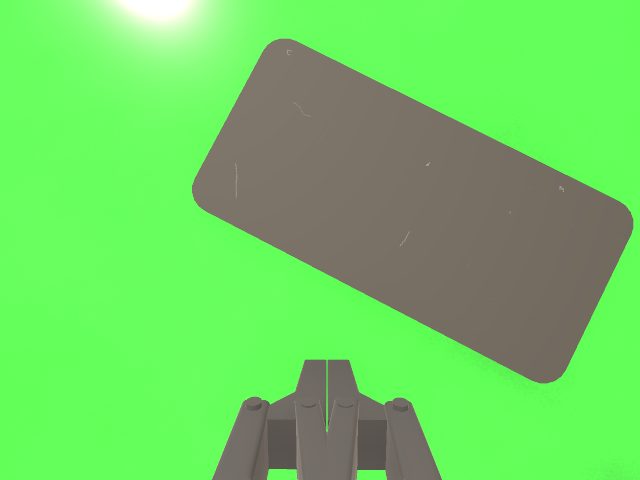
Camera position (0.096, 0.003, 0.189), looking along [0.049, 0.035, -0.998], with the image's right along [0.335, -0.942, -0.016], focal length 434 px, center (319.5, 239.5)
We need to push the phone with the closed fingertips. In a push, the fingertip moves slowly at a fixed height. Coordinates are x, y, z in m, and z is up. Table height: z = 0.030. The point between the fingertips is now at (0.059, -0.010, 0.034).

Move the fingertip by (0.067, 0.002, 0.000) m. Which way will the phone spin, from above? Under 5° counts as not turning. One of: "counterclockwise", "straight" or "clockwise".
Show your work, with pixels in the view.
The push goes from (326, 379) to (386, 197).
In the view, it goes mostly up.
The center of mass is at (408, 207).
The push's line passes left of the center of mass.
Pushing up, left of the center of mass, turns it clockwise.
Answer: clockwise

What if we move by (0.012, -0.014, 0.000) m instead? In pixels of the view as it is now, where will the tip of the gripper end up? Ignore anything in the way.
(376, 361)
